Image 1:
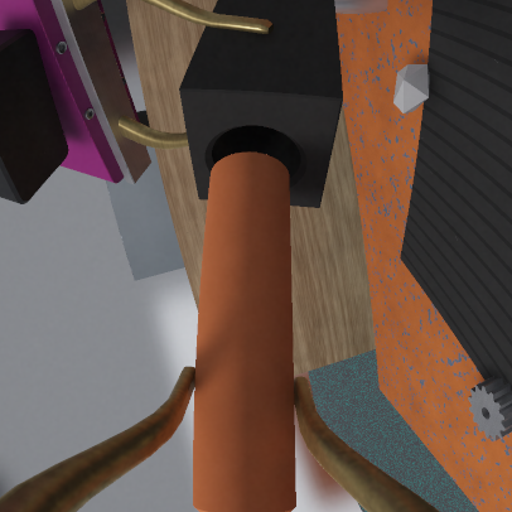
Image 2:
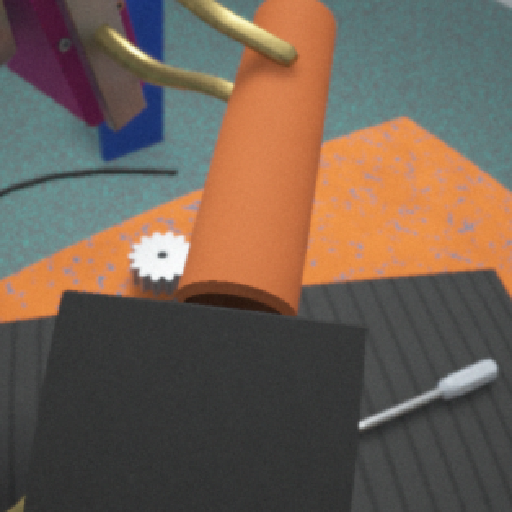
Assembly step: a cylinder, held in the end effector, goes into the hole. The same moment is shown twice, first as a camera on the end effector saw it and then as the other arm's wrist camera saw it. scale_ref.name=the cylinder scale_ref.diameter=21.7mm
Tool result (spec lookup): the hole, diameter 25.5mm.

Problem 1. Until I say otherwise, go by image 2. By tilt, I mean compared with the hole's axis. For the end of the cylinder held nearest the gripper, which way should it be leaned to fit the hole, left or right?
left
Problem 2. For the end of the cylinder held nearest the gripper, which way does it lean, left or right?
right
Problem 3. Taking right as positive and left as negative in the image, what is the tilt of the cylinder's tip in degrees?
-3°
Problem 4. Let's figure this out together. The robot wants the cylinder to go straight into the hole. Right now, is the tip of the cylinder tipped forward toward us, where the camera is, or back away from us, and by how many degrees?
Forward toward us, 4 degrees.
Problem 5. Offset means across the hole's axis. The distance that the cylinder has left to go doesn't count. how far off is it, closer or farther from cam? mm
closer, 1.1 mm
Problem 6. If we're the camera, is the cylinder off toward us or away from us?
toward us
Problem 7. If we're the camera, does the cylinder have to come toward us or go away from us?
away from us
